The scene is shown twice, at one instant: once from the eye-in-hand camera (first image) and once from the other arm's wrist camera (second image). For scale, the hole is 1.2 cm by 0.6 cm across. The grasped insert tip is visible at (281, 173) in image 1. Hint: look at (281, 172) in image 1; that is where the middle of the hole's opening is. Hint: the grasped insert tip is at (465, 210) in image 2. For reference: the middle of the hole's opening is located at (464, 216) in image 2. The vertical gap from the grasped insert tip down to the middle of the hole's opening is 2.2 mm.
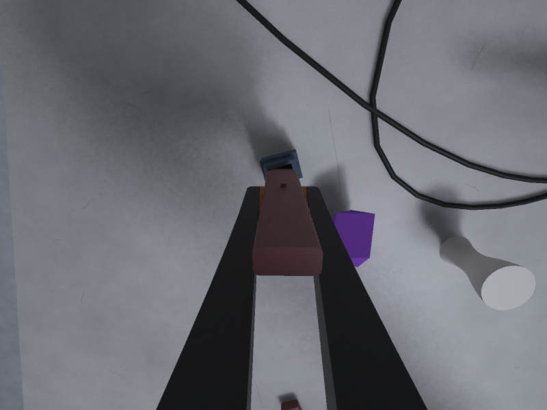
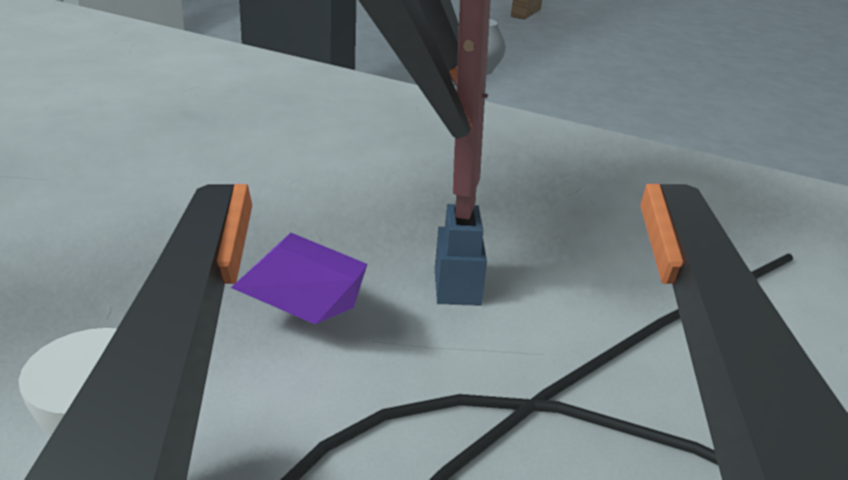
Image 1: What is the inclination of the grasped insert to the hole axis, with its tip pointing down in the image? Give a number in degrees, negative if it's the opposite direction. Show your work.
Tip at (281, 173)
50 mm back along its center line: (283, 206)
If it were straight, that would be at (280, 199)
The difference has a component of 7.3 px down in the image
At about 3.01 px/mm, that's 7.3 / 3.01 = 2.4 mm
Its tail end leans asin(2.4 / 50) = 3° that way, so its tip points up in the image
Answer: -3

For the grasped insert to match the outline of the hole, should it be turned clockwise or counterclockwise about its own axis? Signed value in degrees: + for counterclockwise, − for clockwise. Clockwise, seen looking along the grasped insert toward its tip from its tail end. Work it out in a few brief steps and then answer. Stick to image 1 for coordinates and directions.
Across its tip, its midline runs from (271, 173) to (291, 173)
Matched to the hole, that would run from (272, 175) to (291, 170)
So it's rolled about 15° clockwise
Answer: 15
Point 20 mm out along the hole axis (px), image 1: (280, 180)
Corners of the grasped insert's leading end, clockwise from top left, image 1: (271, 168), (291, 169), (291, 177), (271, 177)
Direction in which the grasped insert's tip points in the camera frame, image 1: [0.02, -0.33, 0.94]
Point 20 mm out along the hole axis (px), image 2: (471, 158)
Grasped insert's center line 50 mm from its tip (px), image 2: (472, 56)
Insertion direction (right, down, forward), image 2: [-0.06, 0.86, 0.51]
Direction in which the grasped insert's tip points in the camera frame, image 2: [-0.01, 0.85, 0.52]
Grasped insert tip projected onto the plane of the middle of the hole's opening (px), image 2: (464, 216)
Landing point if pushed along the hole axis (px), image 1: (281, 172)

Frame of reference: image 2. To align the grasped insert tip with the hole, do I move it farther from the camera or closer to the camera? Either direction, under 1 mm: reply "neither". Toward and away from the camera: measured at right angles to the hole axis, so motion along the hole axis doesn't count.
neither
